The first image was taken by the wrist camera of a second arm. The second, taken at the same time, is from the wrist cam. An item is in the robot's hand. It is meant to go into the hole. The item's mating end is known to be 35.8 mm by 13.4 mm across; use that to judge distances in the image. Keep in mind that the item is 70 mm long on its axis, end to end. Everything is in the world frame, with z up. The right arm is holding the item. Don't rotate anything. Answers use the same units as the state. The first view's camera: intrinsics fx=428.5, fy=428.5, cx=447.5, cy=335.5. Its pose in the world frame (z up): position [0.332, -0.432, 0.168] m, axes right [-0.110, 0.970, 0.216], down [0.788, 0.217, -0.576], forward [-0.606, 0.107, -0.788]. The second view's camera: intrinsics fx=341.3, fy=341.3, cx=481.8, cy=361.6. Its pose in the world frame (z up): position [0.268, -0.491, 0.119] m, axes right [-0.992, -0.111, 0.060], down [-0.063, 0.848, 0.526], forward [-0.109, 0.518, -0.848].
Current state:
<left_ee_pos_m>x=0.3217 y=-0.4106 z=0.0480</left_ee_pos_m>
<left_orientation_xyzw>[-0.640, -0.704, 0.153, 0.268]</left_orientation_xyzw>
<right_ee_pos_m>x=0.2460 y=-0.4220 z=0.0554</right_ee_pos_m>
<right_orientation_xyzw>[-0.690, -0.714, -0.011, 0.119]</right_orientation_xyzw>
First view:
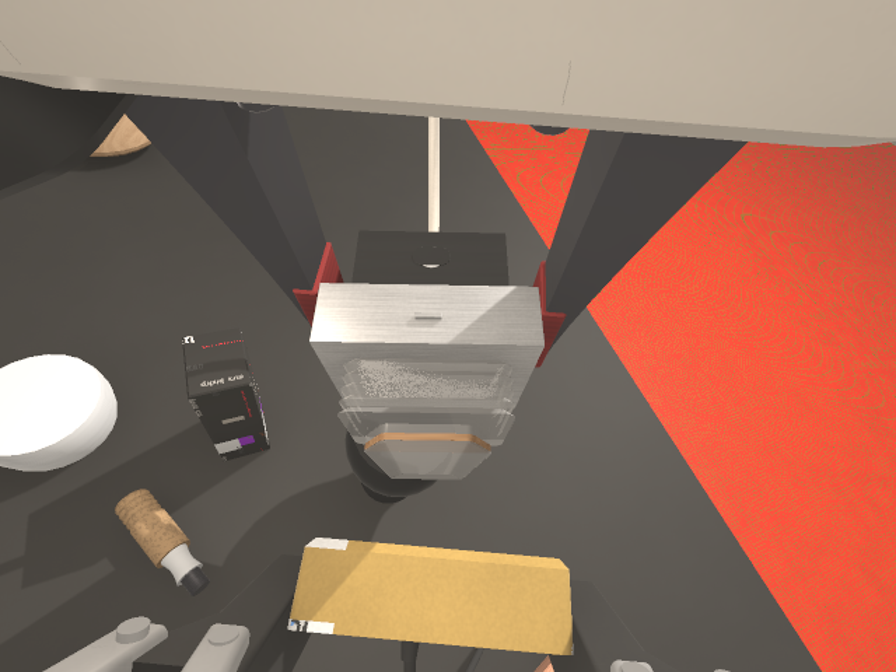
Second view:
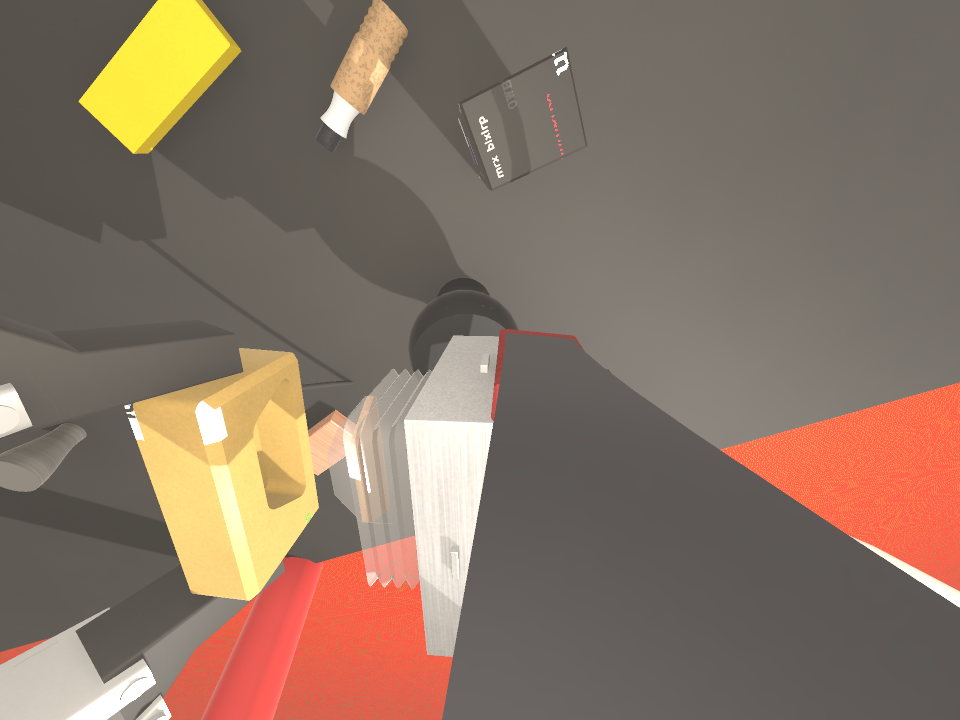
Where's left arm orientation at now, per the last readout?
[-0.640, -0.704, 0.153, 0.268]
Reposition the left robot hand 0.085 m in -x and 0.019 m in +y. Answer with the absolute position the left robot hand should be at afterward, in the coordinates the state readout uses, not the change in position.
x=0.2367 y=-0.3916 z=0.0480
